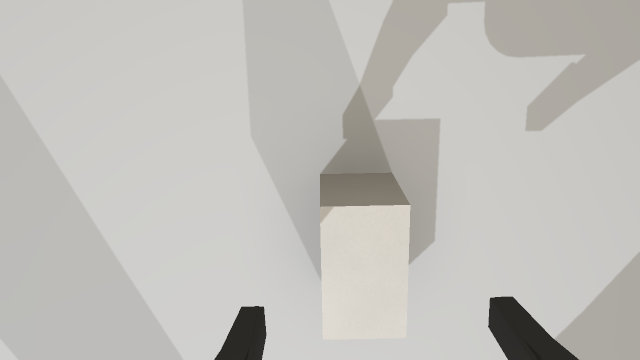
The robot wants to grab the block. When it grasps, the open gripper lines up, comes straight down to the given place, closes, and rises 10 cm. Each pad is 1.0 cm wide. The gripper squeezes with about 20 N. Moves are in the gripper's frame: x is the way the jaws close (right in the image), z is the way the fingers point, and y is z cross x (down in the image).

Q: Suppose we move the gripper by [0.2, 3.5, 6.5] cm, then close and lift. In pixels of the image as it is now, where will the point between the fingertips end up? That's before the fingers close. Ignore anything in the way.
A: [365, 305]

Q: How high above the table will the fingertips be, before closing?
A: 1.9 cm

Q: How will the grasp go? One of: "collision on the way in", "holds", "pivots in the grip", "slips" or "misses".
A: holds

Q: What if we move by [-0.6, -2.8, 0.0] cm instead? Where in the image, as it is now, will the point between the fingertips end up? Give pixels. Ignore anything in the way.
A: [353, 230]
